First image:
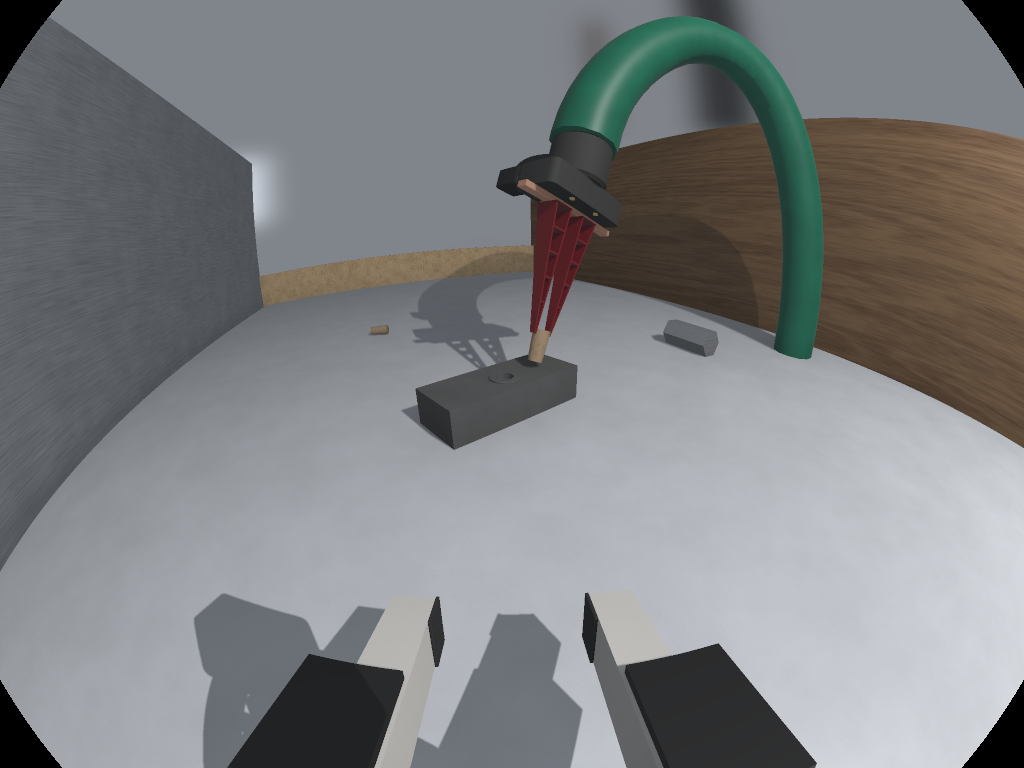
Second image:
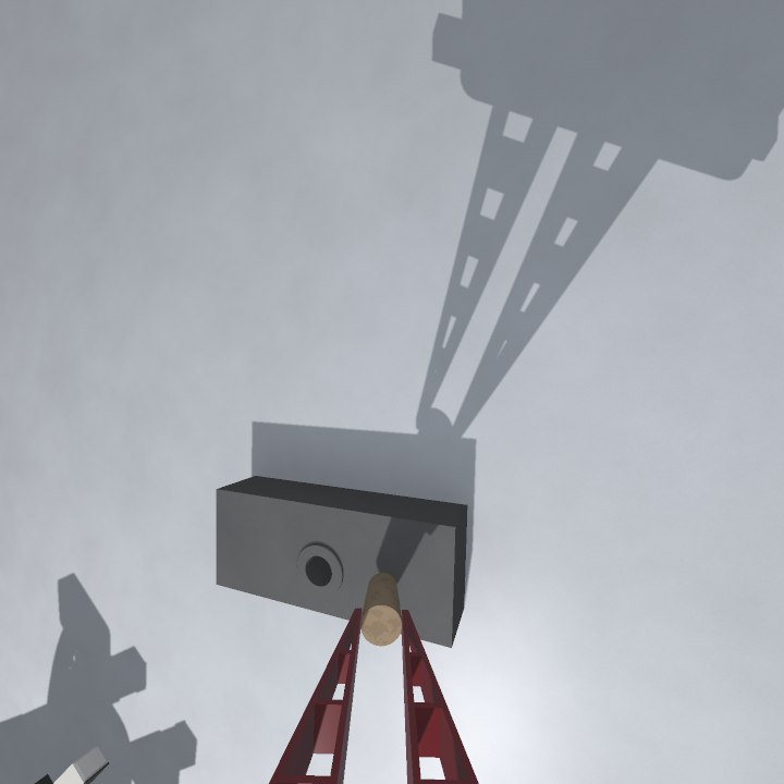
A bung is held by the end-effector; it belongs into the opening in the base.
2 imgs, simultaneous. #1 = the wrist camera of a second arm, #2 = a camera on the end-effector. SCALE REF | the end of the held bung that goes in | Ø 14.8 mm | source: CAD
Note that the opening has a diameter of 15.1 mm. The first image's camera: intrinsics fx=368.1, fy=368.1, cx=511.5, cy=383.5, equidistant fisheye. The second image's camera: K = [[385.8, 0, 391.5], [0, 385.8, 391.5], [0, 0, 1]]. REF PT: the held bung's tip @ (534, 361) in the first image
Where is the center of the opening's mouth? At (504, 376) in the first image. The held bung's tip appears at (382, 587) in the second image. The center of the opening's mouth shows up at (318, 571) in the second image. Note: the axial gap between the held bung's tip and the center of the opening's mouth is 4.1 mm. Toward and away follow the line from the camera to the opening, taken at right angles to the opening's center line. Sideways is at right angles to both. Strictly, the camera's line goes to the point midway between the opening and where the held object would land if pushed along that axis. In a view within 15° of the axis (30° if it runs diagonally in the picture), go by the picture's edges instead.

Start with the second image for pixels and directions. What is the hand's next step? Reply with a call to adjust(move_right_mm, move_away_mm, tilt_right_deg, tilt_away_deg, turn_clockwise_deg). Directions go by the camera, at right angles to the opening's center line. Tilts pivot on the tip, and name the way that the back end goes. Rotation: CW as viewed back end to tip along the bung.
adjust(-26.5, 24.2, -15, 15, 0)
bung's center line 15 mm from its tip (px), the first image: (538, 344)
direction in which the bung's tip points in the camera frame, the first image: [-0.23, 0.97, 0.13]
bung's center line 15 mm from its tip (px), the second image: (382, 605)
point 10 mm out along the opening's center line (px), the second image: (307, 581)
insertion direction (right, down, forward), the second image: [0.35, -0.03, 0.94]
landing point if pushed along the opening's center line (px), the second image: (386, 582)
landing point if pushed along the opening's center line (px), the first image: (534, 365)
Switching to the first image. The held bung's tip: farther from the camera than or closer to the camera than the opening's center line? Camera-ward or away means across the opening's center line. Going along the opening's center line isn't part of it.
farther
